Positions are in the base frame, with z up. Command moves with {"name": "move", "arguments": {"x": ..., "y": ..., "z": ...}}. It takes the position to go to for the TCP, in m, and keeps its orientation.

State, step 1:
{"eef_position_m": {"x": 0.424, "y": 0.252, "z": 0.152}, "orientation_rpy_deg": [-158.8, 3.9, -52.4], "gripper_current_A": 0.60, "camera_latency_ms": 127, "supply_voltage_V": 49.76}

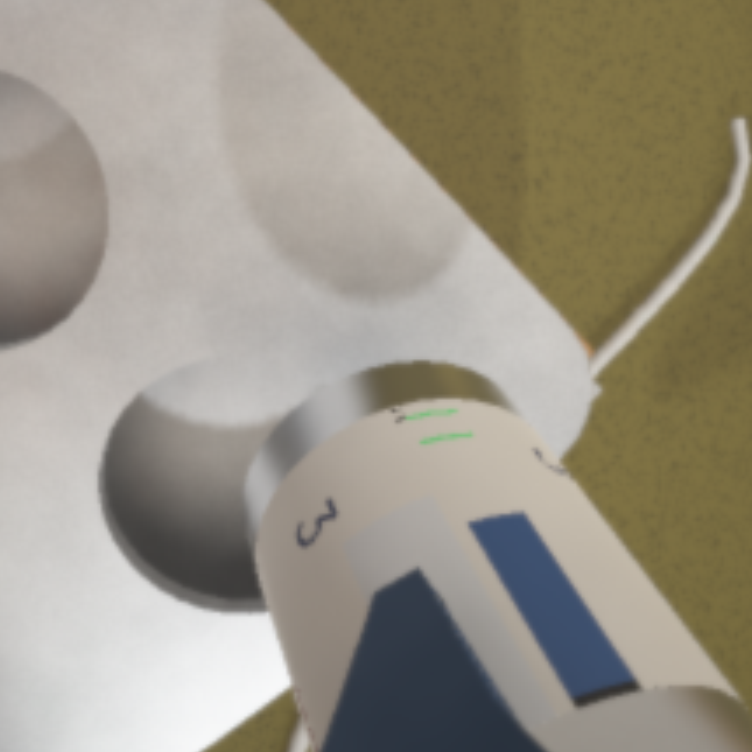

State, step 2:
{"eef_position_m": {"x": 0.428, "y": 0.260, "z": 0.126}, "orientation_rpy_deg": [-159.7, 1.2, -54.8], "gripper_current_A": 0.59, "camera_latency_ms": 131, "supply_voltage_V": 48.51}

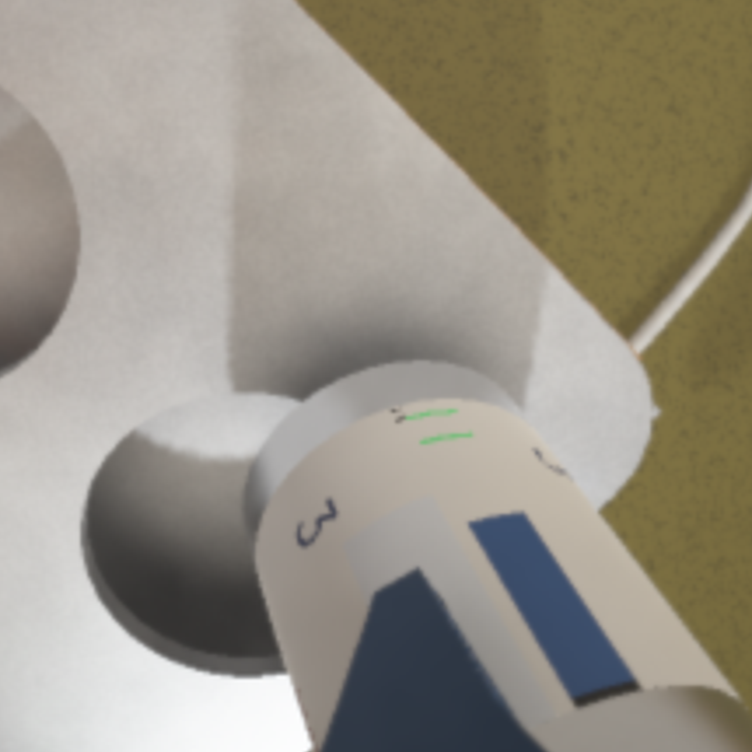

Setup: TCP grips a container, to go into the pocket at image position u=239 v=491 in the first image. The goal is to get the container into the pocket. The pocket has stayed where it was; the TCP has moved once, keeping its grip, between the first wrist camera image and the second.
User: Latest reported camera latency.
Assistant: 131 ms

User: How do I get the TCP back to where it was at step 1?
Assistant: {"name": "move", "arguments": {"x": 0.424, "y": 0.252, "z": 0.152}}
